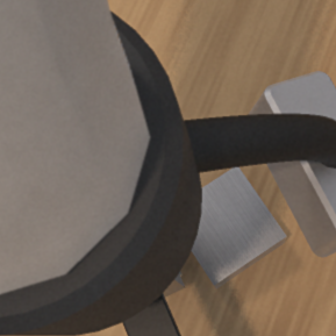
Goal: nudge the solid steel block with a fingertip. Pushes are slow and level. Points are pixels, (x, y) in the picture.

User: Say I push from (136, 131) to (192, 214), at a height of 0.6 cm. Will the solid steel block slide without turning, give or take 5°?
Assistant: No
